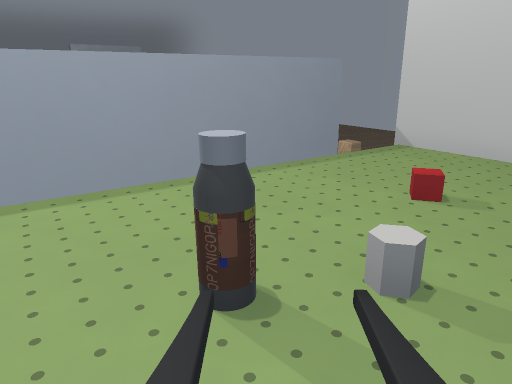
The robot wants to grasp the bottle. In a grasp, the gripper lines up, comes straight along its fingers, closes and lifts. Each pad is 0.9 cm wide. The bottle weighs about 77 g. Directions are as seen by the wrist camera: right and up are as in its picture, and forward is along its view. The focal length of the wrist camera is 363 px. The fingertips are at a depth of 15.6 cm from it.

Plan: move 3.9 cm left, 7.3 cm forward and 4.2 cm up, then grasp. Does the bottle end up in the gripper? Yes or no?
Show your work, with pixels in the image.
Open fingertips: [166, 197] and [261, 197]
Their height above the table: 6.8 cm
Way in: clear.
The fingers overlap it by 2.2 cm from their tips.
Width at the pads: 3.8 cm
Once gripped, the pads press on it about 5° from head-on.
Weight: about 77 g
Center of mass: [225, 226]
The pads can hold that.
Answer: Yes
